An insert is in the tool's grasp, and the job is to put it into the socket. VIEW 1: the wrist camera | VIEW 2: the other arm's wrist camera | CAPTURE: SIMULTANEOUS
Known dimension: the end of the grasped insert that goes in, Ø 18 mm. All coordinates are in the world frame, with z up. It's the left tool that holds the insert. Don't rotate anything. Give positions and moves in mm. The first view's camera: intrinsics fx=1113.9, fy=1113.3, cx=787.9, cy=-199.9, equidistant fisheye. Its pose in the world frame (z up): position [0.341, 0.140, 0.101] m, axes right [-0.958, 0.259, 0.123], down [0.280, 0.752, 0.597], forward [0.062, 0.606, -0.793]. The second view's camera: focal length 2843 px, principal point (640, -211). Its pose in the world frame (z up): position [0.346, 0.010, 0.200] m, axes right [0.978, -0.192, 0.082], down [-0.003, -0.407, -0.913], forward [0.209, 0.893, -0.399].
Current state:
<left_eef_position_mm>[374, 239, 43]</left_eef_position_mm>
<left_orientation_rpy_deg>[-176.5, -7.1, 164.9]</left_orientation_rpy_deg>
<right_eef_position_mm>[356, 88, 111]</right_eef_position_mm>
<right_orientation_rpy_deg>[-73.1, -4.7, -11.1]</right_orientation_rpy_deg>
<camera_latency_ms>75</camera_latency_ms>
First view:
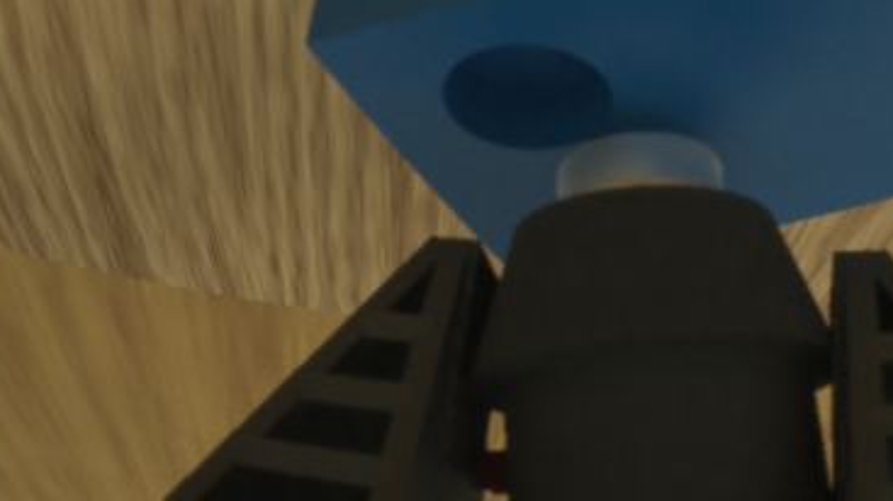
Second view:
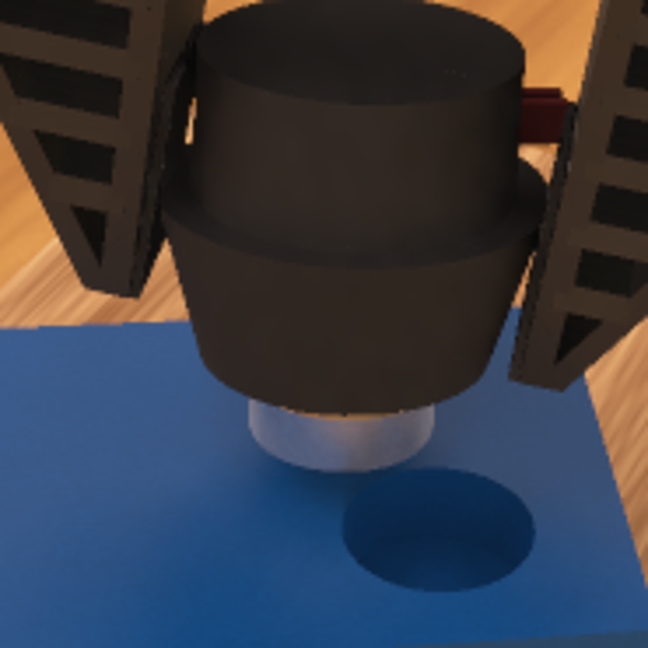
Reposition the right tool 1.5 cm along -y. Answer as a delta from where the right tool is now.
[0, -15, 0]
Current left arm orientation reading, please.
[-176.5, -7.1, 164.9]
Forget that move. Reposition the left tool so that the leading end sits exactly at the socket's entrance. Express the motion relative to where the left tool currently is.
[8, -11, -4]
